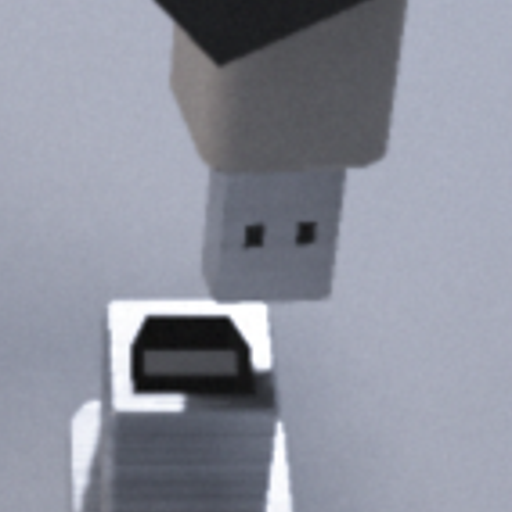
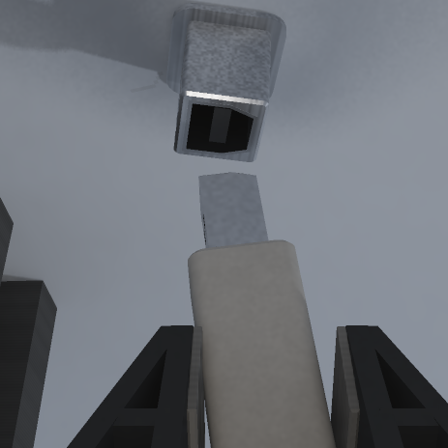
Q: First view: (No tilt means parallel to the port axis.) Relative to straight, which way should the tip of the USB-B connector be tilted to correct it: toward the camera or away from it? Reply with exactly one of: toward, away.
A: away

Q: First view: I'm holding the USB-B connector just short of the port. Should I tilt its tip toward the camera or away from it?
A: Away from the camera.

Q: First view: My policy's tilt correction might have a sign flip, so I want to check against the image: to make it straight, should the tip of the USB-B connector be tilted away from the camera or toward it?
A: The tip should be tilted away from the camera.

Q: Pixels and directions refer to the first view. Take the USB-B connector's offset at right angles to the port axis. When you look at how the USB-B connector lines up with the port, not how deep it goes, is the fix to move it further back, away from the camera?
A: No

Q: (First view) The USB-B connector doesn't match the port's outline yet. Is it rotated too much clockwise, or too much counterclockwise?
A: It's rotated too much counterclockwise.

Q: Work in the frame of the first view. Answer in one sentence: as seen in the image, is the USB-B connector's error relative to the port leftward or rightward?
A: Its error is rightward.
